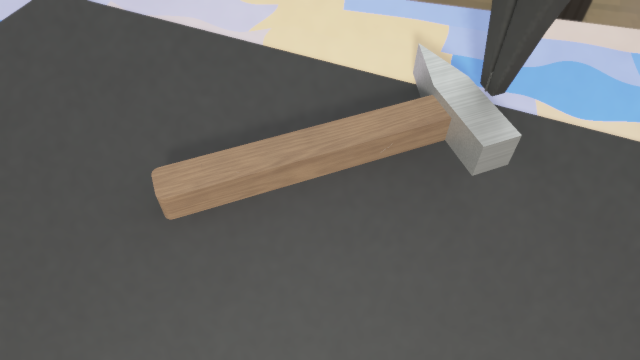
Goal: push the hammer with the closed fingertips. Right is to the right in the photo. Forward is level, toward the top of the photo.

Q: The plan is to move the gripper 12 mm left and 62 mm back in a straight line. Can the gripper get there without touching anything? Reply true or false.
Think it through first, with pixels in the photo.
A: Path of the gripper's tip: (491, 89) to (495, 157)
Height above the table: 16 mm to 16 mm
After 22 mm, a finger hits the hammer at (484, 95).
Answer: false
